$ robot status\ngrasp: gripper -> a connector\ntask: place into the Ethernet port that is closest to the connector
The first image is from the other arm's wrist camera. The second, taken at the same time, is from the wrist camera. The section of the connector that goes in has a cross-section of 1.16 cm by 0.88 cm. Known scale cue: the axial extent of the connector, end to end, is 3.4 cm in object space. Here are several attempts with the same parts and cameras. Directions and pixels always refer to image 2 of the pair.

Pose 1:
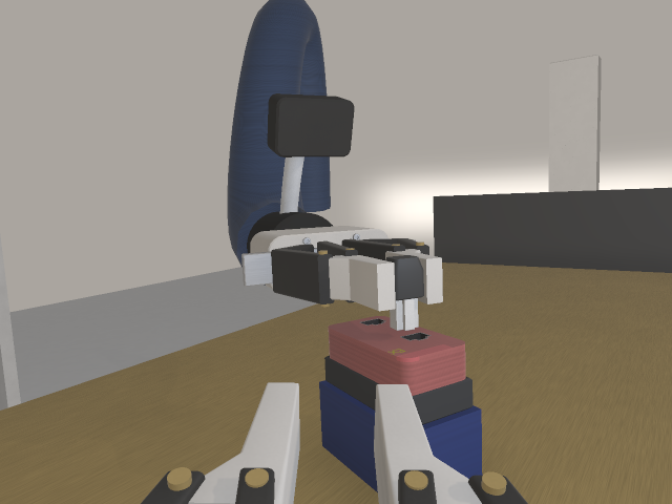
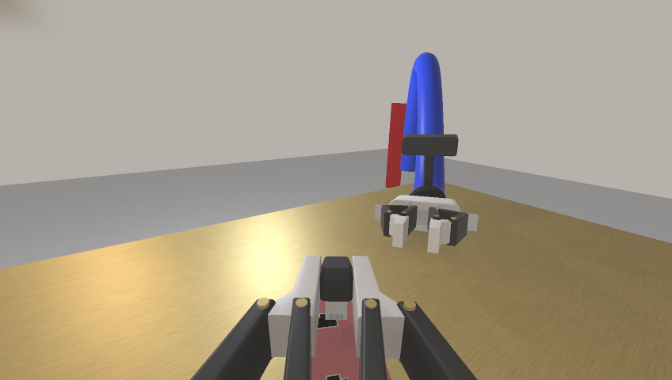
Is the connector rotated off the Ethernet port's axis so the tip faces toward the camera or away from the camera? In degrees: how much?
0°
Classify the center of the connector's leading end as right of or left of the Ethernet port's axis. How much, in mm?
Right, 5.7 mm
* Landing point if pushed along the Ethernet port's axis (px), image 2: (336, 322)
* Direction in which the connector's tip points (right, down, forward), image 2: [-0.01, 0.95, 0.31]

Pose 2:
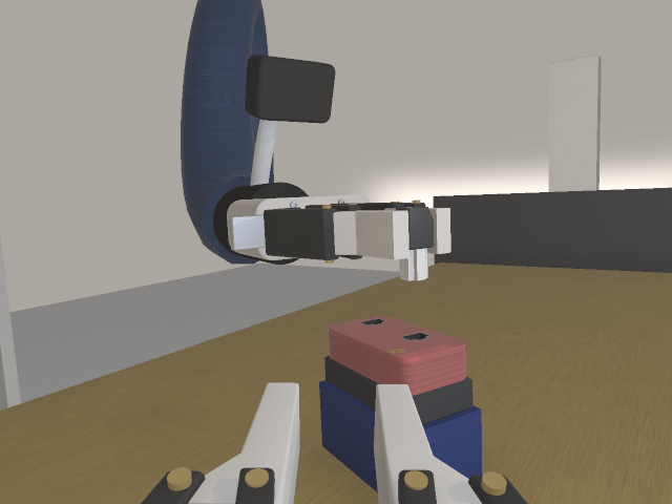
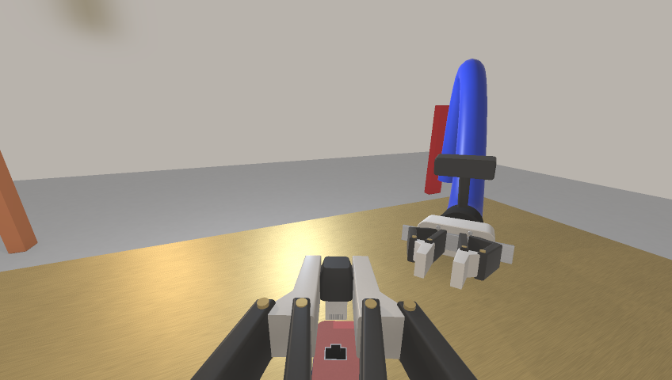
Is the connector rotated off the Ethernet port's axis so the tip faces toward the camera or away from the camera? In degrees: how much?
0°
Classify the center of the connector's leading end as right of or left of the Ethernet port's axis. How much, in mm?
0.0 mm
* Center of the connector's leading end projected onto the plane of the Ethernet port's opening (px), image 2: (335, 353)
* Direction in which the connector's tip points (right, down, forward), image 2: [-0.01, 0.95, 0.31]

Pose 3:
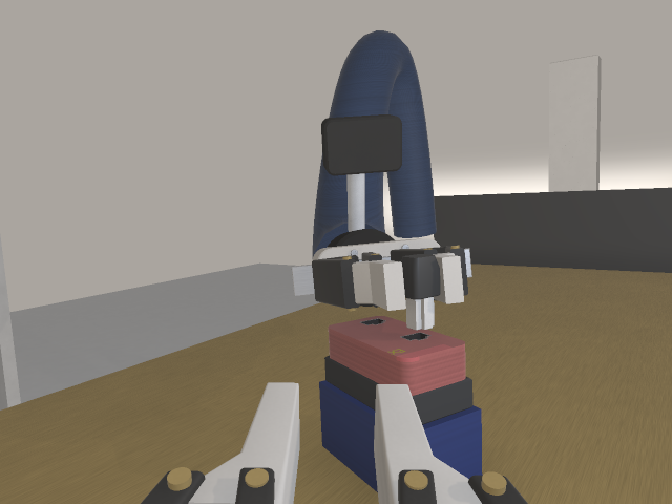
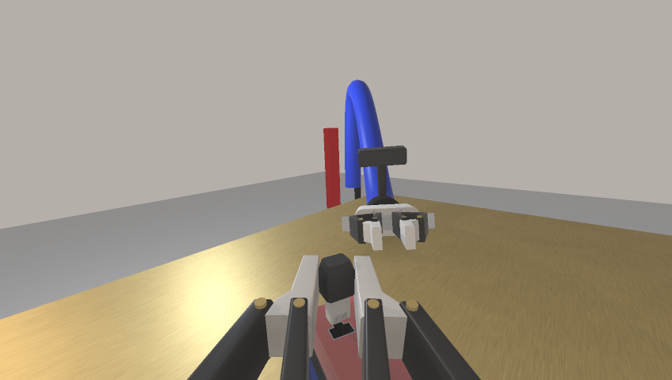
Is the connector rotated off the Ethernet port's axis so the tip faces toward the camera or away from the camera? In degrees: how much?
0°
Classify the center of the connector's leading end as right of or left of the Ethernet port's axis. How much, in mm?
Left, 1.7 mm
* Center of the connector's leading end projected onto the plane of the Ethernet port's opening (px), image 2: (338, 325)
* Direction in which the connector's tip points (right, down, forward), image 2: [0.03, 0.98, 0.21]

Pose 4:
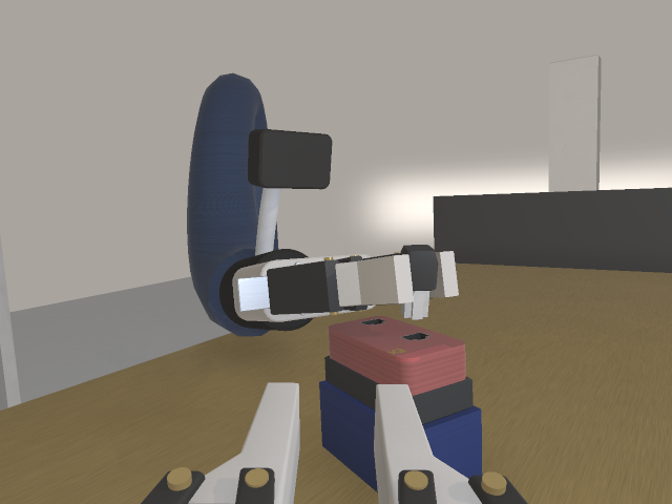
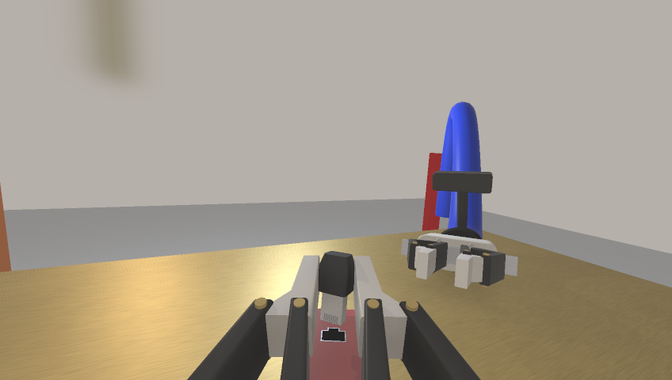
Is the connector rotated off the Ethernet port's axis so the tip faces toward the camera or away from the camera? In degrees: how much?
Toward, 11°
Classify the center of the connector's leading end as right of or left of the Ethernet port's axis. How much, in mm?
Left, 0.8 mm
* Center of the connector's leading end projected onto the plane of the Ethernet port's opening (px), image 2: (331, 337)
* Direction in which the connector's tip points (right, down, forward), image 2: [-0.09, 0.99, -0.06]

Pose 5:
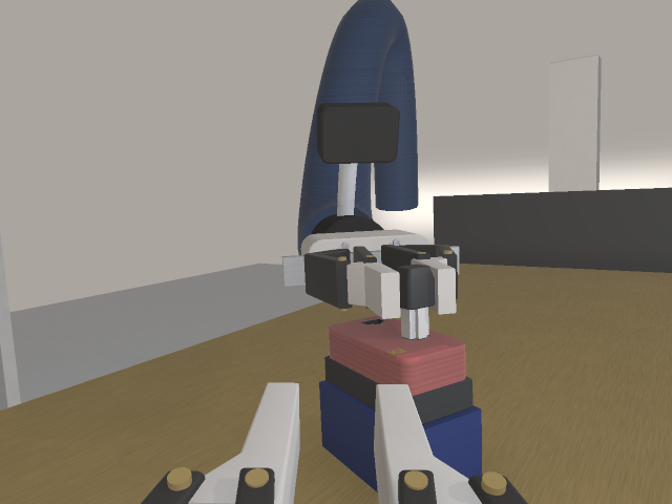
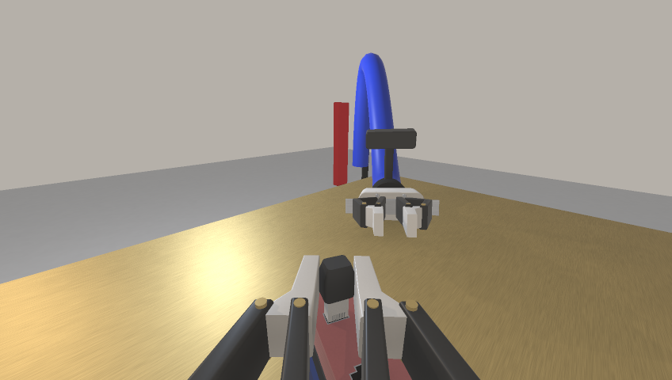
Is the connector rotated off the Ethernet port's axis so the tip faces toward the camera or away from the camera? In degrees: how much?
0°
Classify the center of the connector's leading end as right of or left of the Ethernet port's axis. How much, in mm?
0.0 mm
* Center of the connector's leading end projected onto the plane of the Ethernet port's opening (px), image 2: (336, 315)
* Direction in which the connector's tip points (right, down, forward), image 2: [-0.01, 0.95, 0.31]
